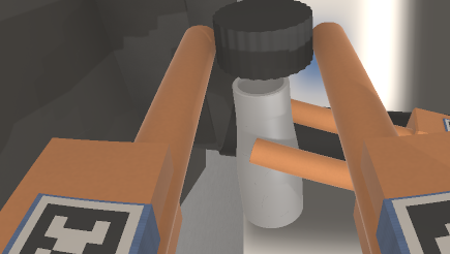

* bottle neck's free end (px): (260, 82)
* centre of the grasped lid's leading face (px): (265, 57)
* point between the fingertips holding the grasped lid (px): (264, 38)
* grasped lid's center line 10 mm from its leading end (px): (263, 26)
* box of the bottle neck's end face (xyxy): [233, 69, 287, 96]
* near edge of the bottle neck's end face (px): (261, 96)
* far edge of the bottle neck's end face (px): (259, 69)
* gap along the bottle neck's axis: 27.7 mm
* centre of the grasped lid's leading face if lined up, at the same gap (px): (254, 18)
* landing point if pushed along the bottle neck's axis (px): (272, 130)
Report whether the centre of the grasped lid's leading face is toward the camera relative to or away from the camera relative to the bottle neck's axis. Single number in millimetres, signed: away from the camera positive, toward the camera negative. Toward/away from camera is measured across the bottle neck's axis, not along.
-34.6
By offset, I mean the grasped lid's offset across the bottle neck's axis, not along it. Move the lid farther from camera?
Yes
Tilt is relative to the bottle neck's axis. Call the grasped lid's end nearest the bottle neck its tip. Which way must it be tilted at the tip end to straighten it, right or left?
right
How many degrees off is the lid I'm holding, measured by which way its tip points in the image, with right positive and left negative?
-2°
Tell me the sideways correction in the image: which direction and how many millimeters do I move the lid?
Left, 2.4 mm
